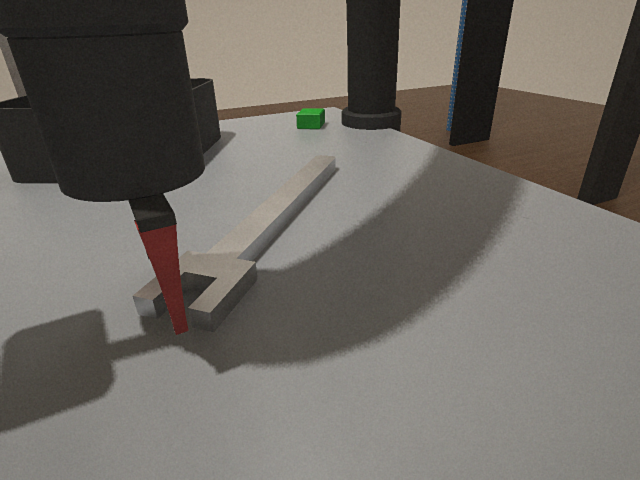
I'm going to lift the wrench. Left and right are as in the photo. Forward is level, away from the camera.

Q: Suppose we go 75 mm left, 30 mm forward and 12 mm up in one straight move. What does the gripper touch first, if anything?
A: Nothing
